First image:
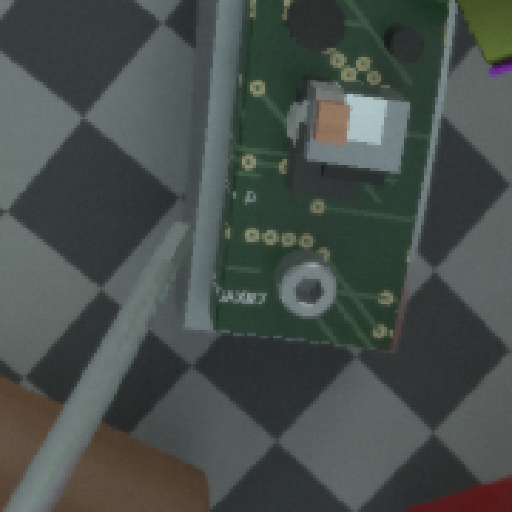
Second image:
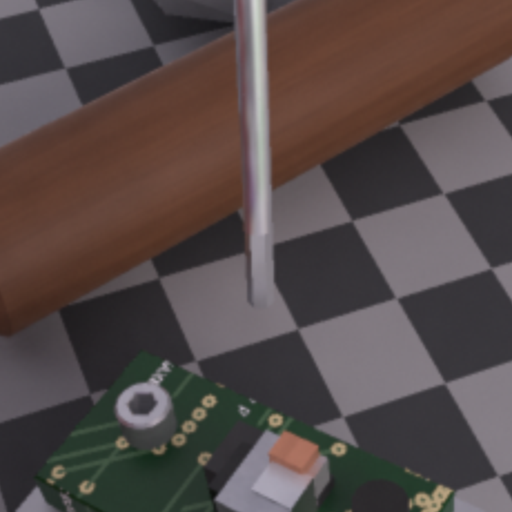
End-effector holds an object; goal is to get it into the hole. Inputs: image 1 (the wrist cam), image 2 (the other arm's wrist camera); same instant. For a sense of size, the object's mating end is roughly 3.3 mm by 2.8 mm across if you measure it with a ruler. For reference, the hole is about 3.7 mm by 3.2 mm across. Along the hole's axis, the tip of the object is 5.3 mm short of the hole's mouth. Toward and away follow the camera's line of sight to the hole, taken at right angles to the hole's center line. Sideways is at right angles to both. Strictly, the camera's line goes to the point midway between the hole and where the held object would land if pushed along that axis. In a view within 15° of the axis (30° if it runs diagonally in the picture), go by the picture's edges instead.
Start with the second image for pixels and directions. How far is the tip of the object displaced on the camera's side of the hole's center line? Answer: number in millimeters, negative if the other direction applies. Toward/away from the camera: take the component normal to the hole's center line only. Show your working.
The second image: tip at (261,303), hole at (142,403)
The first image: tip at (181,233), hole at (309,291)
Let g be the gap along the axis, d the offset away from the second image's camera, and s the offset to the right in the second image
s ≈ 16.8 mm
In the second image it looks 7.3 mm out along the axis: 0.62 g + 0.78 d - 0.08 s = 7.3
In the first image it looks -10.3 mm across the axis (right is positive): -0.98 d - 0.22 s = -10.3
Solving: g = 5.5 mm, d = 6.7 mm
Final answer: -6.7
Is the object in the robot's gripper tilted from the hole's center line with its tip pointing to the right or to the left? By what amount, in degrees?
left, 7°
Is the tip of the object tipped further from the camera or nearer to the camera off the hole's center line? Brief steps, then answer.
If it were straight, the object would be seen about 42° from end-on
It's seen about 59° from end-on
Its tail end leans 59 - 42 = 17° further from the camera, so its tip points nearer to the camera
Final answer: nearer
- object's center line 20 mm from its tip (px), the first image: (137,314)
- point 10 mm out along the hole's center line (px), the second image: (125,351)
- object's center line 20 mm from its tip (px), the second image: (255,147)
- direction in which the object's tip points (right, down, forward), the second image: [0.06, 0.80, 0.60]
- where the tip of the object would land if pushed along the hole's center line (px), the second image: (265,331)
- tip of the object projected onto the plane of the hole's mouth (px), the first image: (177,218)
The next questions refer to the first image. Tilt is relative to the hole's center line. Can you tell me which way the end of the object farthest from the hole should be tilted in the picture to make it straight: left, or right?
Right
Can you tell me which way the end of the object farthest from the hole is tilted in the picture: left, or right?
Left
